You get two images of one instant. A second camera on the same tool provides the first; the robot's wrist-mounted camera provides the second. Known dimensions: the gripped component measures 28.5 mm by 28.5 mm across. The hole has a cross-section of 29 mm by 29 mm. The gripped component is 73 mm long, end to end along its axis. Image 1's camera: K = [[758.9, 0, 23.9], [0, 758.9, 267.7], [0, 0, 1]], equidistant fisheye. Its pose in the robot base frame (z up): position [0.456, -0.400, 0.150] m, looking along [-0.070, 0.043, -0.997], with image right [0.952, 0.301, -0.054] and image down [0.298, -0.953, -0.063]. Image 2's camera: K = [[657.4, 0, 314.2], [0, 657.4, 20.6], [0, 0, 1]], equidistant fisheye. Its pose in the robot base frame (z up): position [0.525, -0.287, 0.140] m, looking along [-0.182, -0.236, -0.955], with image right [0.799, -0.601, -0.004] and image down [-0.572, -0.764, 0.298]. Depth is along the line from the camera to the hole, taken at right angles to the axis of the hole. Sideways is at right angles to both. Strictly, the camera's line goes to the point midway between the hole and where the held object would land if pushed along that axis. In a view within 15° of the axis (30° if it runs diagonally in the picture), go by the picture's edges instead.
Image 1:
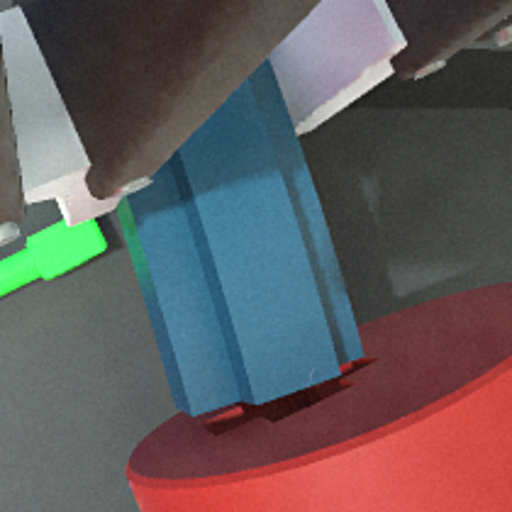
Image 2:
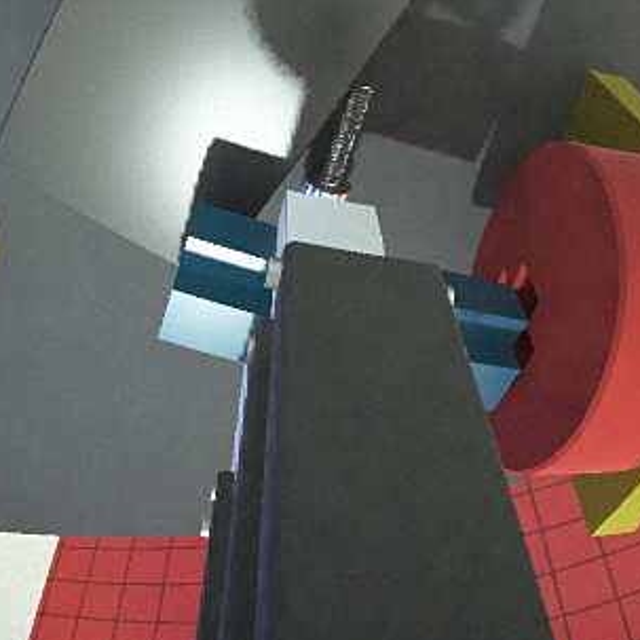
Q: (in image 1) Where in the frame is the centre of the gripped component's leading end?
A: (268,383)
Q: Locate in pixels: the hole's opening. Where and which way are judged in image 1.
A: (287,393)
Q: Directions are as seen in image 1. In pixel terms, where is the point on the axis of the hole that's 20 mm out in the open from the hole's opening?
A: (242,280)
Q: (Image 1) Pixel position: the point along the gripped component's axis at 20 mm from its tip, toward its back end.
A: (232,260)
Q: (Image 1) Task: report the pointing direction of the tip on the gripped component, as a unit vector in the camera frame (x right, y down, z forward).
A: [0.28, 0.96, -0.08]
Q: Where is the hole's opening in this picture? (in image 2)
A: (507,327)
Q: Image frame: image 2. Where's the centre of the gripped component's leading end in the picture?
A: (491,348)
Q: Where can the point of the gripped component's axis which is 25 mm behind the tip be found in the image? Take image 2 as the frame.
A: (392,329)
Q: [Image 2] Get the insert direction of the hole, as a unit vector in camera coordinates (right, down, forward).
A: [0.97, 0.22, 0.06]
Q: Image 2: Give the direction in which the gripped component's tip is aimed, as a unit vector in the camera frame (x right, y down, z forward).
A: [0.95, 0.31, 0.09]
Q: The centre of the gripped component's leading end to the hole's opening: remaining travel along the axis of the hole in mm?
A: 3.7 mm
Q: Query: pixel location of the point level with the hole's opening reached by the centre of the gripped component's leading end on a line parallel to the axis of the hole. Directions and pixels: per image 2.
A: (506,349)
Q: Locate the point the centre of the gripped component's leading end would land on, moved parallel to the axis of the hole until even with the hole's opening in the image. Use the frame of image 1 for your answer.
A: (276,404)
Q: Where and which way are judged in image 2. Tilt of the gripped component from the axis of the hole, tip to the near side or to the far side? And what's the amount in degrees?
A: 3.7° to the far side
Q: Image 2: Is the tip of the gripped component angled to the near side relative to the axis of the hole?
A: no
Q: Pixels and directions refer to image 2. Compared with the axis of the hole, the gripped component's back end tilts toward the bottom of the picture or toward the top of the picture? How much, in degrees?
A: 4.6° up
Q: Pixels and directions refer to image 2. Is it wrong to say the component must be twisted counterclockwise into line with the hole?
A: Yes
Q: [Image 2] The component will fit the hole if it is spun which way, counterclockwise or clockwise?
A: clockwise
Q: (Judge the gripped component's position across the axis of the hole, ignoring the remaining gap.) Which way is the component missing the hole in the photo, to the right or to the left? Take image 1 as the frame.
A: It's missing it to the left.
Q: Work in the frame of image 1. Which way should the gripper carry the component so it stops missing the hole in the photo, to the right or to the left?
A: It should carry it to the right.
